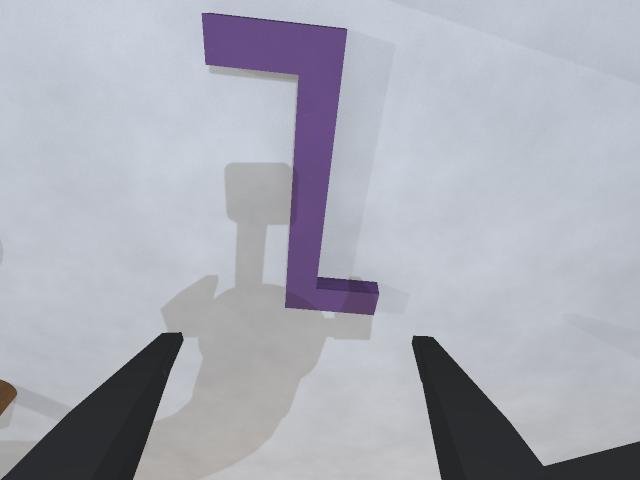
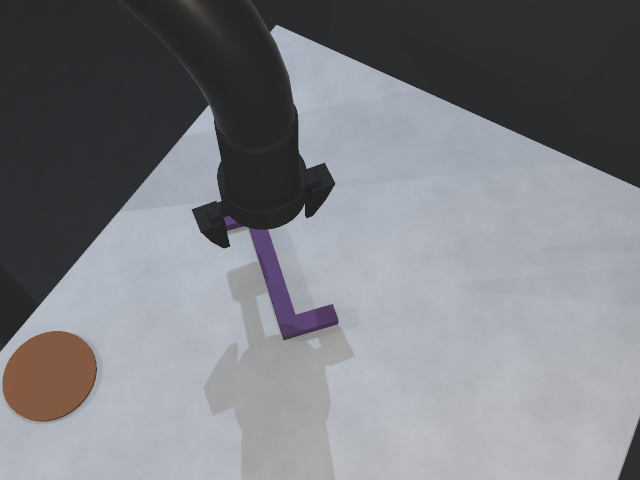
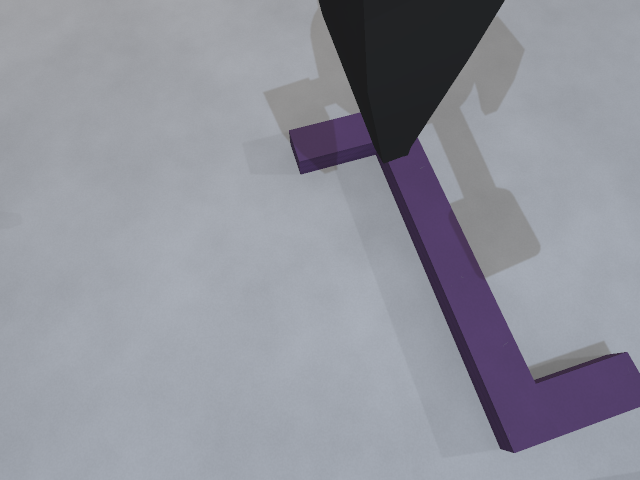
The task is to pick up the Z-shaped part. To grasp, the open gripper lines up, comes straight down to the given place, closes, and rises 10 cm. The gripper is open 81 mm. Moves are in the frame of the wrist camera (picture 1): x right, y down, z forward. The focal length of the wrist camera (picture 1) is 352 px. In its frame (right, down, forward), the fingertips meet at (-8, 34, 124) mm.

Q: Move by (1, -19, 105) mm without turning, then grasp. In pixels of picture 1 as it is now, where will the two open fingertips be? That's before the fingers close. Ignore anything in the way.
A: (247, 263) and (371, 264)

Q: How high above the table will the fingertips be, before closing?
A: 7 mm

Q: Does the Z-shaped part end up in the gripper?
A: Yes.
